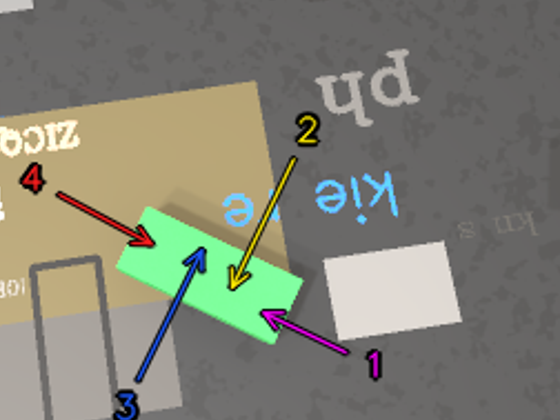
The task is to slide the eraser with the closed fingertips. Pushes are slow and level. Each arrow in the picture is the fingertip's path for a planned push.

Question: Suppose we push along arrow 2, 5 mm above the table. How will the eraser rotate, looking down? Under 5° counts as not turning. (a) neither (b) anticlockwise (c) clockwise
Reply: c
